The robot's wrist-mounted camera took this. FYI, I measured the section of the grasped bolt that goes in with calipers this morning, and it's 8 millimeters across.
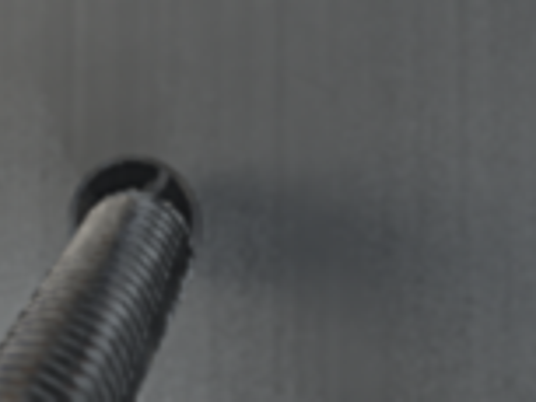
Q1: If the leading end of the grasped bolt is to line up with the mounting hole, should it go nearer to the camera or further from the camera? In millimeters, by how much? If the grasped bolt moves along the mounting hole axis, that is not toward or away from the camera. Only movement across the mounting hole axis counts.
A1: further, 0.2 mm

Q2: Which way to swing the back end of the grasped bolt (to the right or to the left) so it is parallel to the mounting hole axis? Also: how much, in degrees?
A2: right, 16 deg

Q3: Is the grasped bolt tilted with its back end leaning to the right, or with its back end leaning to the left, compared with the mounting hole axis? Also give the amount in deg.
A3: left, 16 deg

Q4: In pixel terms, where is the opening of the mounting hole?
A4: [135, 223]

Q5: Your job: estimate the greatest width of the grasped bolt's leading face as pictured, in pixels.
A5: 121 px

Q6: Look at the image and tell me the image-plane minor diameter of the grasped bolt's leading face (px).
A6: 103 px

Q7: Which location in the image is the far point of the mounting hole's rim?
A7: [151, 283]

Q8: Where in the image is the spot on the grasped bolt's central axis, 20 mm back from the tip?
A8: [69, 369]

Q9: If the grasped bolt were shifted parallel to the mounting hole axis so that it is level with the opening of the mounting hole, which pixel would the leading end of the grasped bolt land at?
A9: [132, 221]

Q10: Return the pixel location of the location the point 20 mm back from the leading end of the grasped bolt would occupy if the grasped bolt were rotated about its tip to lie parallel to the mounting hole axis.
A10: [173, 372]

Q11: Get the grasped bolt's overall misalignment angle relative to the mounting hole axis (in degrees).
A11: 17 deg

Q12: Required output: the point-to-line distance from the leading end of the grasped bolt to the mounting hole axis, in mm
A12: 0.2 mm
